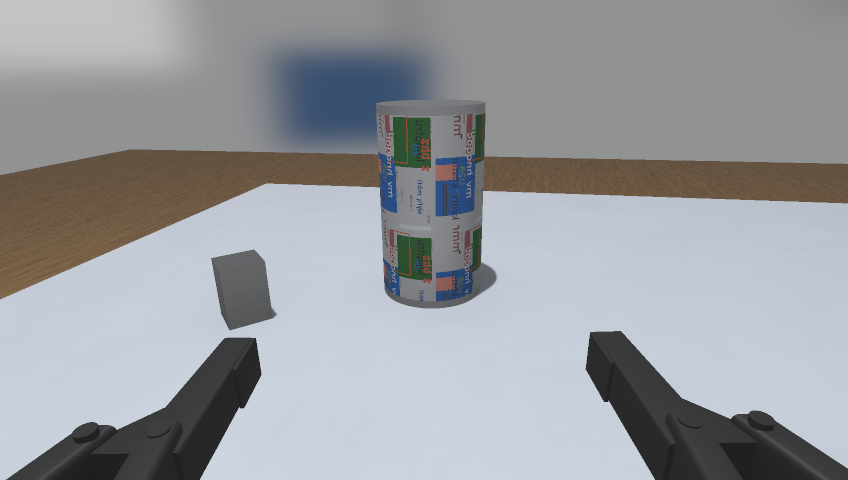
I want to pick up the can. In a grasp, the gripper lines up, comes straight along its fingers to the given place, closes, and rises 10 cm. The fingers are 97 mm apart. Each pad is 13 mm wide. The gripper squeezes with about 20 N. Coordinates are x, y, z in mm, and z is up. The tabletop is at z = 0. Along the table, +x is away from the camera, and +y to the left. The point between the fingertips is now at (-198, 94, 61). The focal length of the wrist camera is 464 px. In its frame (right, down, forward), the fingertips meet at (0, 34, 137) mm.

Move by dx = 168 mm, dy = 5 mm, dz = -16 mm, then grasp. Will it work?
Yes

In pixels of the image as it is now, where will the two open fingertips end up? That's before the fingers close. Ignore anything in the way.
(341, 228) and (491, 225)

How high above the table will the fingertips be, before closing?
45 mm
